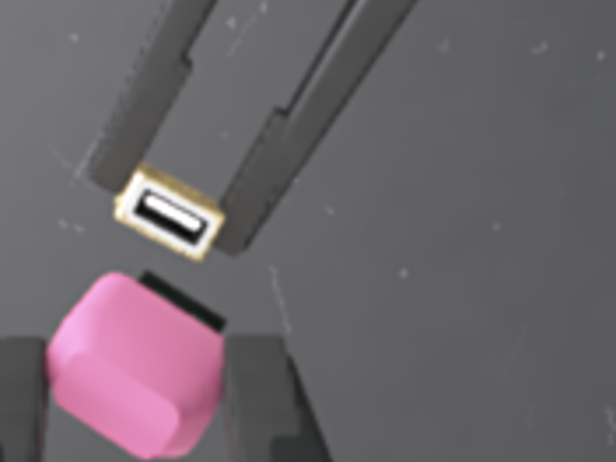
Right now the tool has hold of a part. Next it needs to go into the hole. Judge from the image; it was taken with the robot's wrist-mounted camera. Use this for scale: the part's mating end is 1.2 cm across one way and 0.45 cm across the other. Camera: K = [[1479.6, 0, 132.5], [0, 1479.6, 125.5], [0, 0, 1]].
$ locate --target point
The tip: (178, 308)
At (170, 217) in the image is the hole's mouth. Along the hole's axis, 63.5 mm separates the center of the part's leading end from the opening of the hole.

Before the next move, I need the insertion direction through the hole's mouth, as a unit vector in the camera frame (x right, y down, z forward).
[-0.01, -0.07, 1.00]

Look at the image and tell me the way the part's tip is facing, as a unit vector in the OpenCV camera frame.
[0.25, -0.22, 0.95]

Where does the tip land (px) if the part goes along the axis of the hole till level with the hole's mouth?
(161, 234)

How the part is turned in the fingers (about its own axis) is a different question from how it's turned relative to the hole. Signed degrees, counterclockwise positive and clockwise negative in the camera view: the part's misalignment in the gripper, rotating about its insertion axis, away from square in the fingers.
-30.0°

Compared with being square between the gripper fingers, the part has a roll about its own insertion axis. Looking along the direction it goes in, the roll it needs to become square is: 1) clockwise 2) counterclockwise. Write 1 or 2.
2

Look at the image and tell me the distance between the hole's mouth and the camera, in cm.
24.8 cm

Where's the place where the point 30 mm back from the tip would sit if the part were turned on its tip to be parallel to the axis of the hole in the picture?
(191, 363)

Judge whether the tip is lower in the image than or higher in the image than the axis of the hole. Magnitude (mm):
lower, 2.8 mm

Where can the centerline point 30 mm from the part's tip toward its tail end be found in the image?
(117, 402)

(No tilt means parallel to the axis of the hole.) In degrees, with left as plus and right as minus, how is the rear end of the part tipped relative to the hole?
+15.0°

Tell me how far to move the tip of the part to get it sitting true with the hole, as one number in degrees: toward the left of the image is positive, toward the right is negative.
15.0°

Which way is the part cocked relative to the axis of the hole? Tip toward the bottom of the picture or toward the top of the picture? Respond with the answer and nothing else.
up

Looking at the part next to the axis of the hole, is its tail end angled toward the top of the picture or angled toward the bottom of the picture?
down
